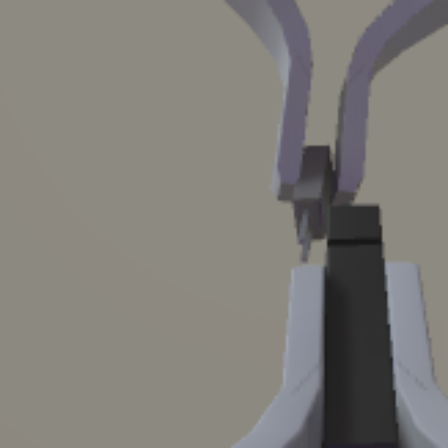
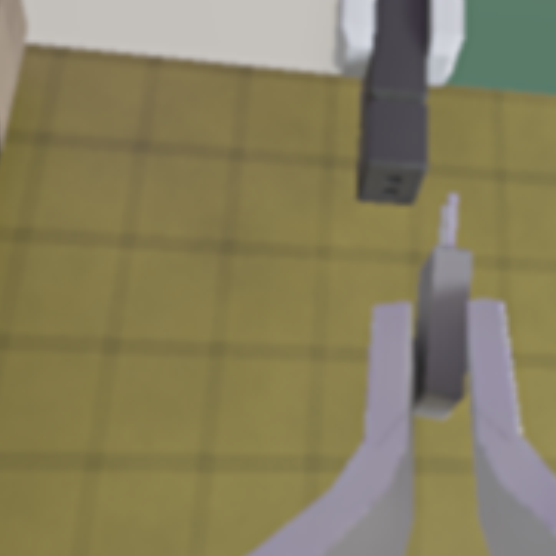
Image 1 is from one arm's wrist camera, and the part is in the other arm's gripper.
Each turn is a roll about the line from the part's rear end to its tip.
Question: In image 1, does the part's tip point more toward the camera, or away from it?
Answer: toward
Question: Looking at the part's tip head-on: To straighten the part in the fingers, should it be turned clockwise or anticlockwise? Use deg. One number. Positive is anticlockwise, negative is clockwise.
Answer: -16.2
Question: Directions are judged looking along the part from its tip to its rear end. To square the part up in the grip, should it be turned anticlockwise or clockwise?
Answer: clockwise
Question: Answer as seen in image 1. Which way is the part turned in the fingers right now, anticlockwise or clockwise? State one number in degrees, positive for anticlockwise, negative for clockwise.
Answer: +16.2
